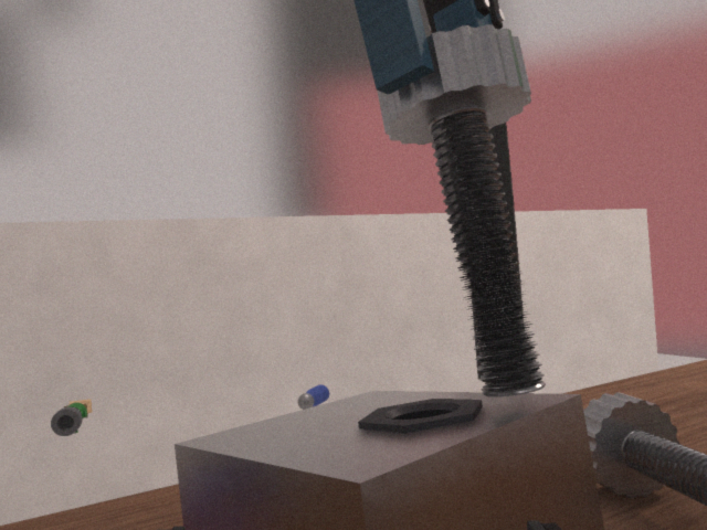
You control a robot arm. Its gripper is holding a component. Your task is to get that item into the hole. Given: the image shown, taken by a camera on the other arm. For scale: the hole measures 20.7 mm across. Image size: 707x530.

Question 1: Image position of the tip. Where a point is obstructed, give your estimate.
[514, 390]
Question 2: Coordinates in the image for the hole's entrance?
[421, 410]
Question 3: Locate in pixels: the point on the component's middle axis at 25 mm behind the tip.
[497, 311]
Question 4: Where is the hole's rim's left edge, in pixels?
[389, 414]
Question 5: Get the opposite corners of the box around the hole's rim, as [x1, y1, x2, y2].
[389, 403, 453, 418]
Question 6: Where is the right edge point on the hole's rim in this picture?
[453, 406]
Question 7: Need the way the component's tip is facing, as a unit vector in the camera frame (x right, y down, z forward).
[0.18, 0.98, -0.12]
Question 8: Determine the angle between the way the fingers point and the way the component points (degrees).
2
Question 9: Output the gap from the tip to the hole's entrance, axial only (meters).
0.003
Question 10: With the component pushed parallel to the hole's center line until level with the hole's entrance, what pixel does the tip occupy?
[515, 399]
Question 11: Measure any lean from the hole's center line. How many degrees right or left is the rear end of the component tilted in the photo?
2° left.
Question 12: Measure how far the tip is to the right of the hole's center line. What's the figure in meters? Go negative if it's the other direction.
0.029
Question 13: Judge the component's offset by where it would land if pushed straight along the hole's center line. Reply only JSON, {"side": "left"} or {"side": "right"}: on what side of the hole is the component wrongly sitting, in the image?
{"side": "right"}
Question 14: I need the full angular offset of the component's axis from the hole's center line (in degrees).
3
